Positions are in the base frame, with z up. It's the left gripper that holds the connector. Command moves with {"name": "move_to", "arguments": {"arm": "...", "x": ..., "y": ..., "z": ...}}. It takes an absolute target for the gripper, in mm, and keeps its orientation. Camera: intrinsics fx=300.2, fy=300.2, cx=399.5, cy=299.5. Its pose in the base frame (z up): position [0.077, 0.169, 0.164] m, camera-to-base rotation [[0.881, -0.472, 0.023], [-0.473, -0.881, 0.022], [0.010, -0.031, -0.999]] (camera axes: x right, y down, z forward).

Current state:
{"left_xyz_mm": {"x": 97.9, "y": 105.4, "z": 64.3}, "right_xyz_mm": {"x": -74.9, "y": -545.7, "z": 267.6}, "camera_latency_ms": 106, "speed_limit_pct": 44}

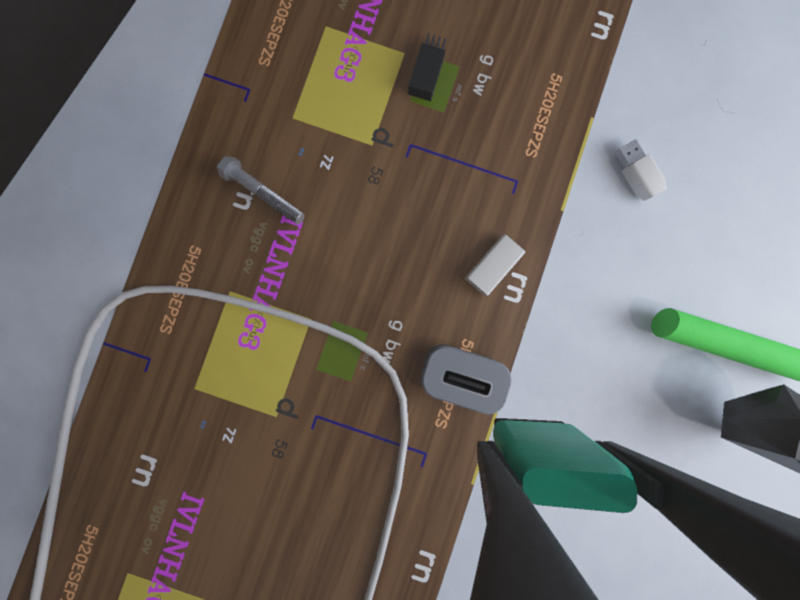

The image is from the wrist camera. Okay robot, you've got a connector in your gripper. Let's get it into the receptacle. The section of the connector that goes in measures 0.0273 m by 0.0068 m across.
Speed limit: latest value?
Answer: 44%
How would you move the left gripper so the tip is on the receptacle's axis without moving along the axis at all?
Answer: {"name": "move_to", "arguments": {"arm": "left", "x": 88.9, "y": 116.7, "z": 64.3}}
